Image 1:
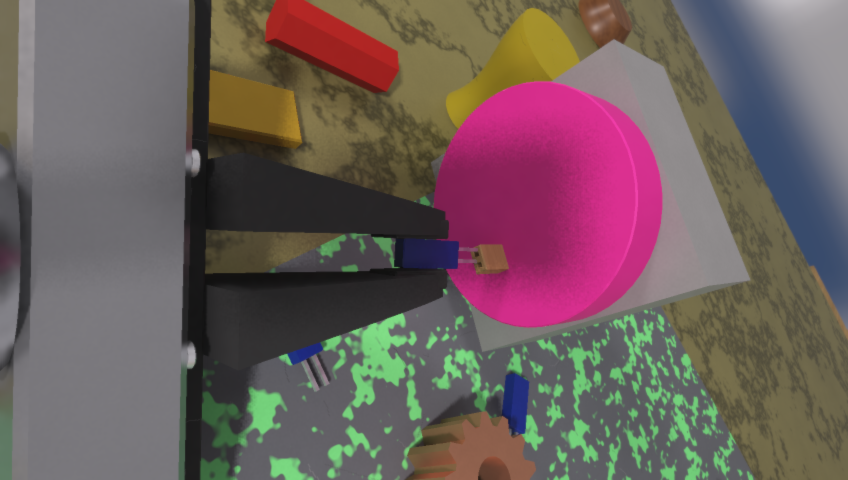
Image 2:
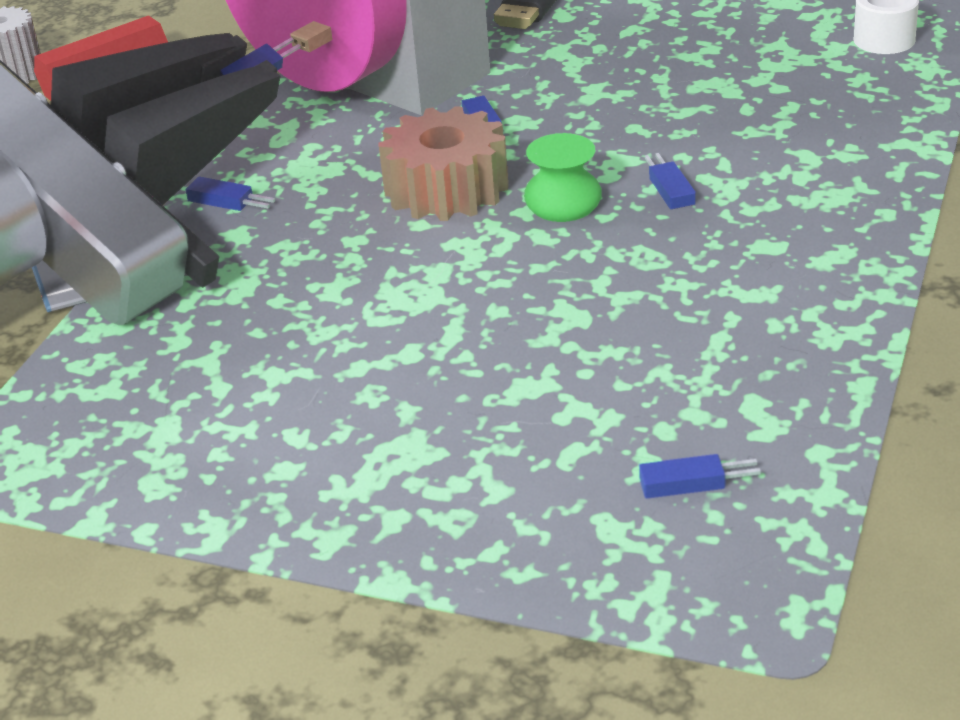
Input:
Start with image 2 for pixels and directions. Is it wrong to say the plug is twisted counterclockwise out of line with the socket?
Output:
Yes

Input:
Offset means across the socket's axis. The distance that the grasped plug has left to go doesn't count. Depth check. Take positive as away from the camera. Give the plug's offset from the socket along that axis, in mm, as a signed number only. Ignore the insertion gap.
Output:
+1.0

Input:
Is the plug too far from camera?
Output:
Yes

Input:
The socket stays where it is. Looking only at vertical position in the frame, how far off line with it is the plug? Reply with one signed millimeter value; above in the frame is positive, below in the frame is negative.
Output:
+0.7 mm

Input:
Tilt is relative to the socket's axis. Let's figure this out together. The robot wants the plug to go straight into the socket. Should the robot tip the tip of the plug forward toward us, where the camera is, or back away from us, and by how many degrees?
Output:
Back away from us, 6 degrees.
